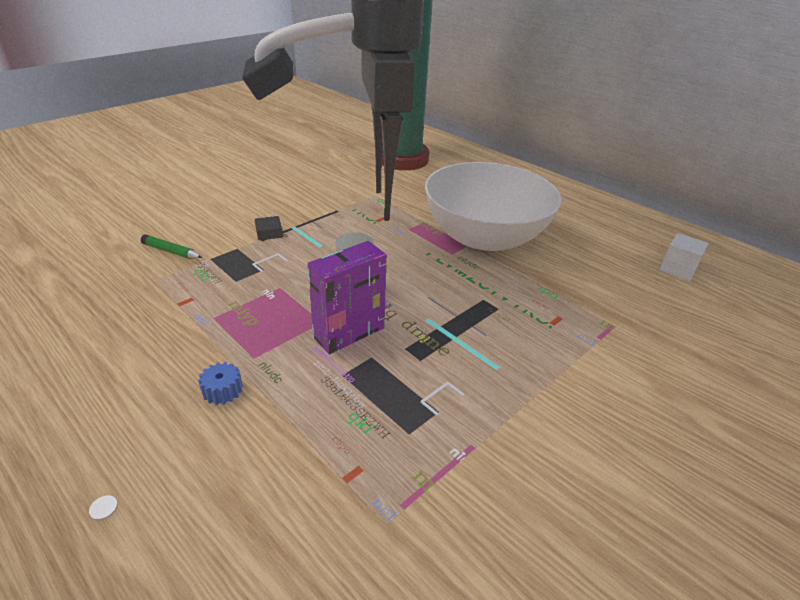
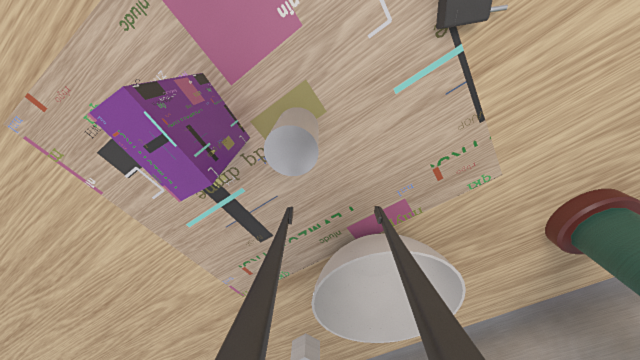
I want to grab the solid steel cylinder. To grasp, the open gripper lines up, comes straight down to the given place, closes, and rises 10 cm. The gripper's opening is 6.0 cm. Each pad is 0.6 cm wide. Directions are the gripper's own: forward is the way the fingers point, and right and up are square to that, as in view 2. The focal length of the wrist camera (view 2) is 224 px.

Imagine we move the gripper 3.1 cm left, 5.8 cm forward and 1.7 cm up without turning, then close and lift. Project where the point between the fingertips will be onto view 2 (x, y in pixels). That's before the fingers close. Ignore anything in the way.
(297, 156)

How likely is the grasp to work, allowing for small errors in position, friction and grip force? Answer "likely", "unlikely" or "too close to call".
unlikely

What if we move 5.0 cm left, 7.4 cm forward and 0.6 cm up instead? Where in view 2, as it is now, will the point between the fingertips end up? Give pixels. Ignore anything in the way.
(280, 160)

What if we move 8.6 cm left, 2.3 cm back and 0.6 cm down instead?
(206, 238)

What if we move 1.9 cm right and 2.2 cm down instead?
(356, 230)

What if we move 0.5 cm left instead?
(326, 209)

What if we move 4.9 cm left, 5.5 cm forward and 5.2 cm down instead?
(283, 217)

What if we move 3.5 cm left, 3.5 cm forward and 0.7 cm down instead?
(292, 191)

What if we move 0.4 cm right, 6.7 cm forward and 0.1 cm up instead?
(334, 167)

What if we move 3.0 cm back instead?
(336, 237)
